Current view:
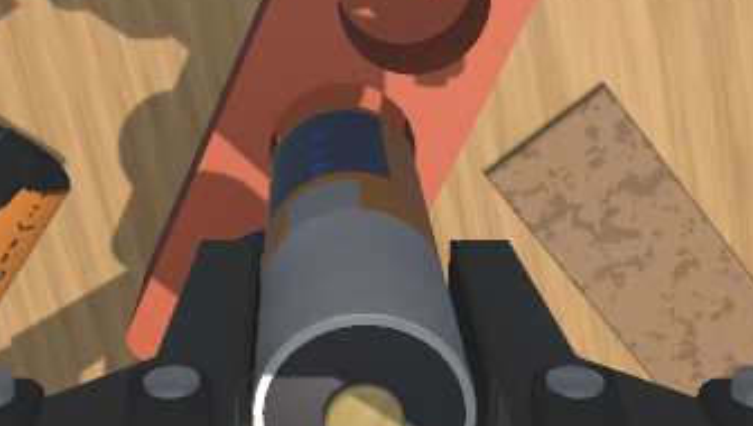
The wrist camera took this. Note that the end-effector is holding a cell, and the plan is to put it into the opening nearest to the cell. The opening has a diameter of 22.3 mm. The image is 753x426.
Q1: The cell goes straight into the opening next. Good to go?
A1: Yes. It's lined up and straight, so push it straight in.
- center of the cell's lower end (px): (342, 173)
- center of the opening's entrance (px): (342, 153)
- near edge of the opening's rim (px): (336, 82)
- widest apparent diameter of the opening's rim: 146 px
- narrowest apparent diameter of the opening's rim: 139 px
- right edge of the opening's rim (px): (415, 146)
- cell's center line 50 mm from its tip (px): (356, 323)
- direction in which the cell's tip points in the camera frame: [0.00, -0.35, 0.94]
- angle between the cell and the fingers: 0.0°
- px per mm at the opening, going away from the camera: 6.3
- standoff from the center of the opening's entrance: 9.0 mm
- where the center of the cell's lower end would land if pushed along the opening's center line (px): (341, 154)
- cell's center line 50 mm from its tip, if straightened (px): (356, 323)
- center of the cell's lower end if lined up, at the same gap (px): (344, 172)
